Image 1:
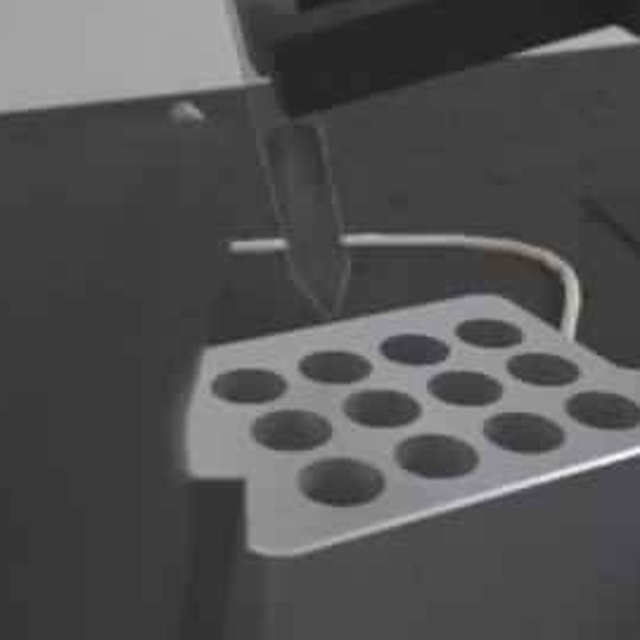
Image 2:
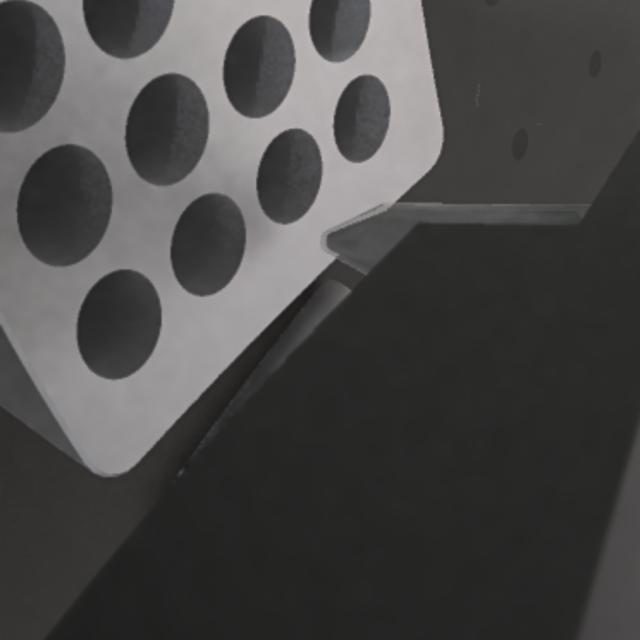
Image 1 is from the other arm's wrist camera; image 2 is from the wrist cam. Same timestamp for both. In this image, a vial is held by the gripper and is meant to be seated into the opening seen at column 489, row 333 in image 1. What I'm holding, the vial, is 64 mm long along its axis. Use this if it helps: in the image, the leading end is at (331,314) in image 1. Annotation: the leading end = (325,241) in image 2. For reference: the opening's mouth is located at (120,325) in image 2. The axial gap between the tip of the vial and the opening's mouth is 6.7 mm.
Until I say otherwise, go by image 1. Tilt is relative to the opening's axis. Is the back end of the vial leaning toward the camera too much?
Yes

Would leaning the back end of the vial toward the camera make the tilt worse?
Yes

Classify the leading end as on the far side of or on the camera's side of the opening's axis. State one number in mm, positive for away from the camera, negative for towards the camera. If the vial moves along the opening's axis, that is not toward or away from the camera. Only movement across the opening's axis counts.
-10.3

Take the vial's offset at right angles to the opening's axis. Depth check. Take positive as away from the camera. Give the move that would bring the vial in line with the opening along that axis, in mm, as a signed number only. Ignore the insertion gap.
+10.3

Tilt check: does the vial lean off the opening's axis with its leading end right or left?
Right

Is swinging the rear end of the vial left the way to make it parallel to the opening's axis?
No

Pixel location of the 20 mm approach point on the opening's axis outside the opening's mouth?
(497,233)

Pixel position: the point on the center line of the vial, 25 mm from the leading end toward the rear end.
(303,192)

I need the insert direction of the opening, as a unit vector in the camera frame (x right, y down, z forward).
[-0.02, 0.93, 0.37]

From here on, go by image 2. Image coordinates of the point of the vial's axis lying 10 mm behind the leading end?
(389,243)

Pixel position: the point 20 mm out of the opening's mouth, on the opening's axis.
(226,376)

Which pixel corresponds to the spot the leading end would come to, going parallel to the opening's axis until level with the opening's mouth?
(291,231)

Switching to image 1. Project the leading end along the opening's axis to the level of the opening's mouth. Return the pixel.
(330,347)

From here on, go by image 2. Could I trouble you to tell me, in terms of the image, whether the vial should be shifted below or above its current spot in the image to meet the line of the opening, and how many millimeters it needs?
Below, 18.9 mm

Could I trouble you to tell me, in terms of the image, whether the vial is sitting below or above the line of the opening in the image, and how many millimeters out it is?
Above, 18.9 mm
